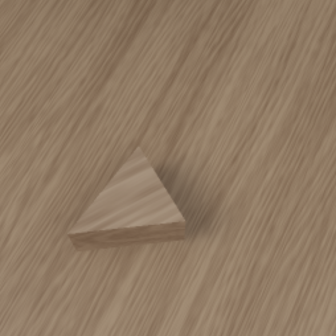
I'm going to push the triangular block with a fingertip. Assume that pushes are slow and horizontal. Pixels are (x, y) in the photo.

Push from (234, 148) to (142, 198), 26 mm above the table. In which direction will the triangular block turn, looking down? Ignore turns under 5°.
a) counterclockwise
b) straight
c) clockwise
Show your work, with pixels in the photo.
In the photo, it goes mostly left.
The center of mass is at (132, 210). Projected to the push's height, it's at (131, 204).
The push's line passes through the center of mass.
Pushing left, through the center of mass, slides it with almost no turn.
Answer: b
